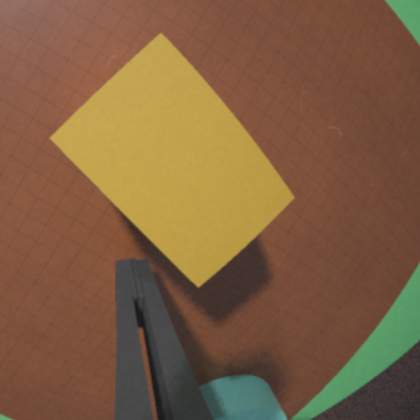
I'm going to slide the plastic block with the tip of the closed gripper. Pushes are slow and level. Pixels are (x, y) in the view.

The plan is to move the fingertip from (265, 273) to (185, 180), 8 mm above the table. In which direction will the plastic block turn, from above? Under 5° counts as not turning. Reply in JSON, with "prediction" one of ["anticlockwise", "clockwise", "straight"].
{"prediction": "straight"}
